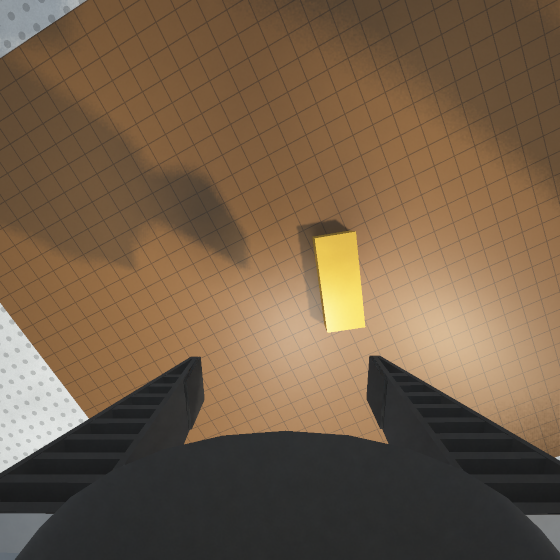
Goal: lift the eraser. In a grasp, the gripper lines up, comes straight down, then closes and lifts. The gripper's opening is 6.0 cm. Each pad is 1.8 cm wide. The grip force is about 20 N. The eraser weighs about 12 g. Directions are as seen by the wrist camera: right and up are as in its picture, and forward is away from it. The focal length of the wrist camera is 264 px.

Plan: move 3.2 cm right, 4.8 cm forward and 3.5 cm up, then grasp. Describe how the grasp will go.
The fingers miss it, and close on air.
